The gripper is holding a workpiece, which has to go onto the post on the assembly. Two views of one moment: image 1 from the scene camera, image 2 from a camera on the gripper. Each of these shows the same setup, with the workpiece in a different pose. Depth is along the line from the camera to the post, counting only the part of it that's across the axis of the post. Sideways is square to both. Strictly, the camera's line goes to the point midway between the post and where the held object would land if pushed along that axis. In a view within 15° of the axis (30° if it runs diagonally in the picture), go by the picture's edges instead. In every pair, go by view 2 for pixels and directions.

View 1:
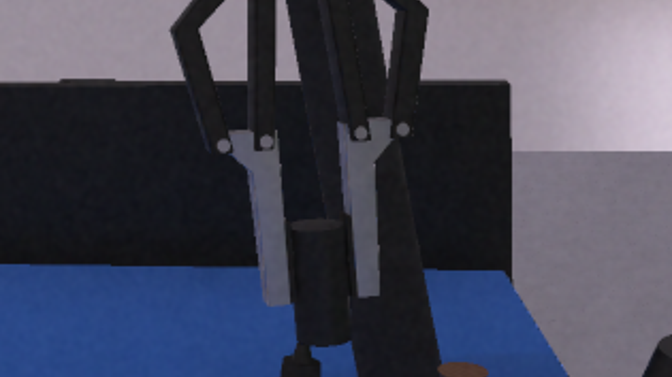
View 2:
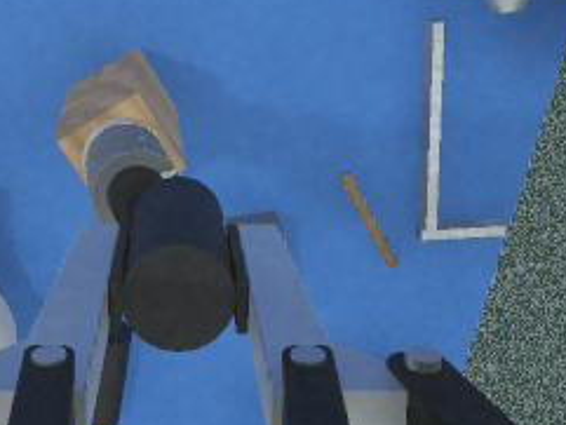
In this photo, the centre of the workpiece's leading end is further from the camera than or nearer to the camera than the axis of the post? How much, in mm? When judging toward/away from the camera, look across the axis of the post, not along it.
3 mm further
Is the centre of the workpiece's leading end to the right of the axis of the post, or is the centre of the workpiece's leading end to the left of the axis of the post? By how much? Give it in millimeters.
7 mm right
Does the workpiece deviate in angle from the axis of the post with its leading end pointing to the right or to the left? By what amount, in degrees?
9 degrees right
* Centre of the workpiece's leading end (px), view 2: (178, 218)
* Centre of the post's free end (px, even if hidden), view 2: (144, 216)
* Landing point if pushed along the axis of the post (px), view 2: (176, 215)
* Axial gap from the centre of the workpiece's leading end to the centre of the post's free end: 2 mm

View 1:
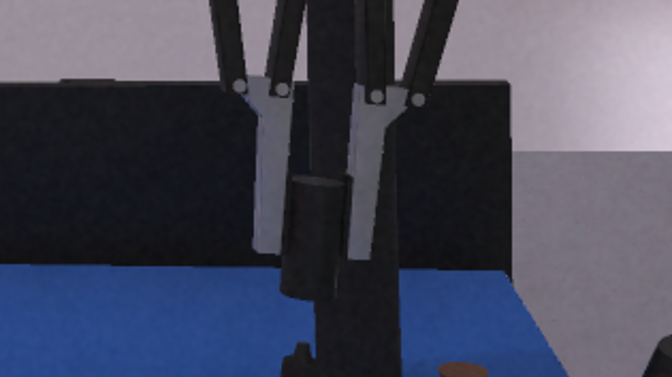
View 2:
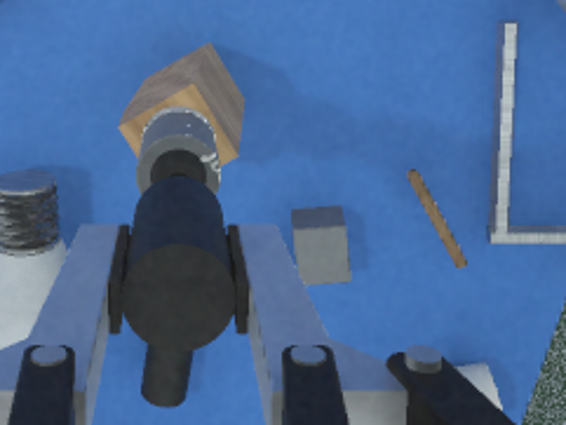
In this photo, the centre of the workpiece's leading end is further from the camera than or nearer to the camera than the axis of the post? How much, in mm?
0 mm
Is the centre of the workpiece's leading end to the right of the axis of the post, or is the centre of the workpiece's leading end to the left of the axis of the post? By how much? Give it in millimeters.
0 mm
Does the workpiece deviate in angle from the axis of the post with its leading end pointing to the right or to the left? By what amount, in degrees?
0 degrees
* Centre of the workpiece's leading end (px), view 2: (178, 218)
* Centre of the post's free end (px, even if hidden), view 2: (178, 194)
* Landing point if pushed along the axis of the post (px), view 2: (178, 194)
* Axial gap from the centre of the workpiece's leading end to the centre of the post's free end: 17 mm

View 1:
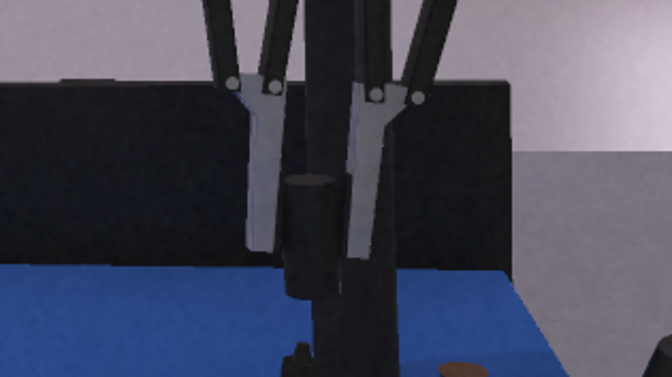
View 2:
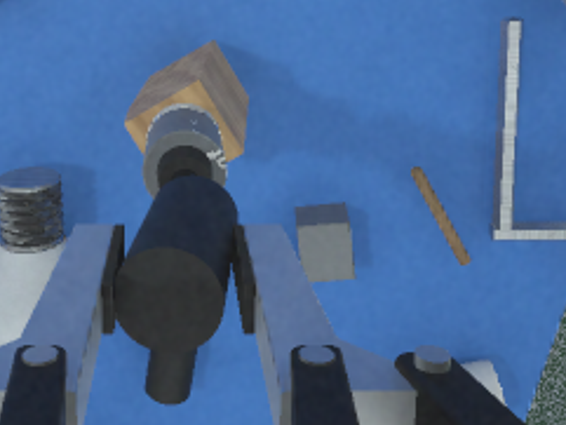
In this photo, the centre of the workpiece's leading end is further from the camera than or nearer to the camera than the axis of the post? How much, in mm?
1 mm further
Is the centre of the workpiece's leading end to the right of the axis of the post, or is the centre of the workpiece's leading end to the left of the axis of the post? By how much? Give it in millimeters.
2 mm right
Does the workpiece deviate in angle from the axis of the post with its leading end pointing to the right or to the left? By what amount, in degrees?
8 degrees right
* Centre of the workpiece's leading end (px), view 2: (194, 217)
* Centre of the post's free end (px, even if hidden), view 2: (185, 190)
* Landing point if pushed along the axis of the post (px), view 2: (192, 192)
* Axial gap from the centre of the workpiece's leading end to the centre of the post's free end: 18 mm

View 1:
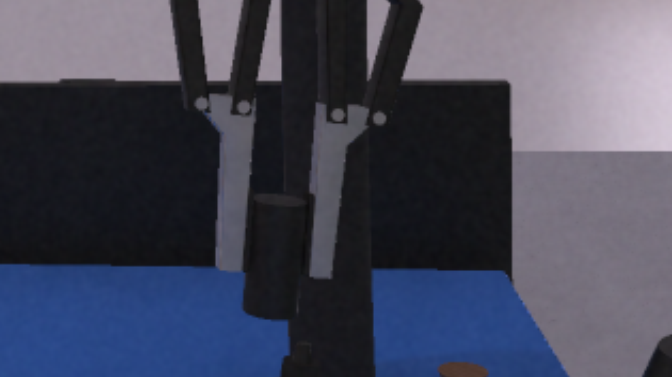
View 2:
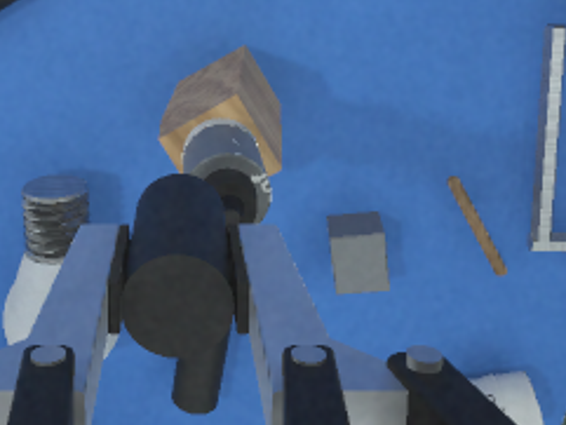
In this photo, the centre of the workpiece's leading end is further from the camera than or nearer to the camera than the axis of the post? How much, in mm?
5 mm nearer
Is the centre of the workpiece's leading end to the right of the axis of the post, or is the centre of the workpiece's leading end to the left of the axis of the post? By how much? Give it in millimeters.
11 mm left
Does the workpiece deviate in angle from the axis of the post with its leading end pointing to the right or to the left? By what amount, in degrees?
1 degree right
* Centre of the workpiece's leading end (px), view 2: (180, 214)
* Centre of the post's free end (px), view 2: (230, 218)
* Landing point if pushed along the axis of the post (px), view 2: (180, 200)
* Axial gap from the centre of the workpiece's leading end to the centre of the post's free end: 9 mm
